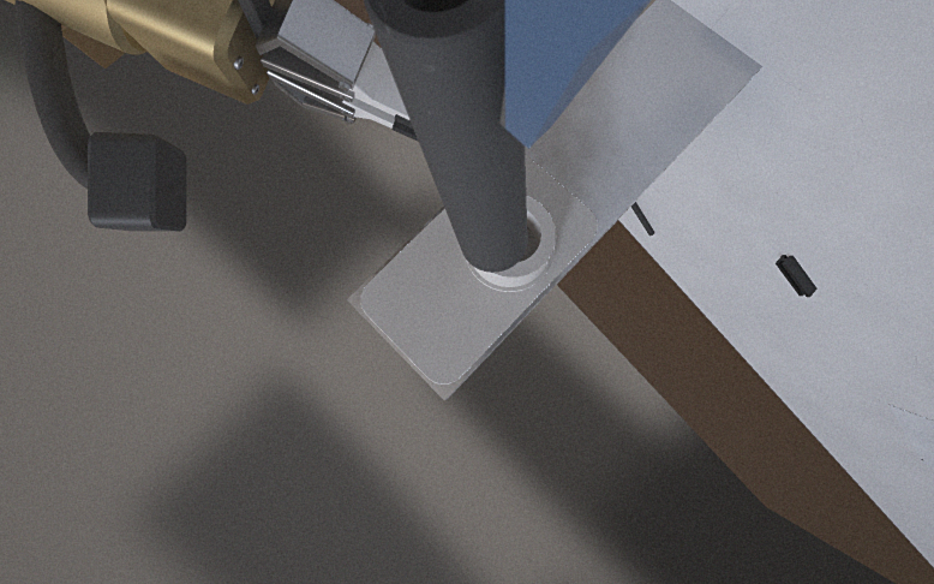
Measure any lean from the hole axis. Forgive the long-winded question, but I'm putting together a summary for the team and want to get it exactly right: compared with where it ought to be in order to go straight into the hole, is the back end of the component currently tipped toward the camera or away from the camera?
Away
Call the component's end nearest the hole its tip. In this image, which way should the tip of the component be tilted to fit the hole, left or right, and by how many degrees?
Left, 5 degrees
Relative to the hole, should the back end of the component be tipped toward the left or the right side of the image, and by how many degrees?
Toward the right side, 5 degrees
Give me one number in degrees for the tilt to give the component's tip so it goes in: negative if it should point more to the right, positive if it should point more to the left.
+5°
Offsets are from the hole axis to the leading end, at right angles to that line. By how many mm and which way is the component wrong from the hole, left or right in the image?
7.3 mm left
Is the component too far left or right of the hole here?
left
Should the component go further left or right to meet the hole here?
right
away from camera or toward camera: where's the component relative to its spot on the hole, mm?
toward camera, 12.9 mm
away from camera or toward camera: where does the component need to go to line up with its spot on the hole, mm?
away from camera, 12.9 mm
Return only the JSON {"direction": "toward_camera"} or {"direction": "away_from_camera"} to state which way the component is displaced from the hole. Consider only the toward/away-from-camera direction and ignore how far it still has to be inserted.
{"direction": "toward_camera"}
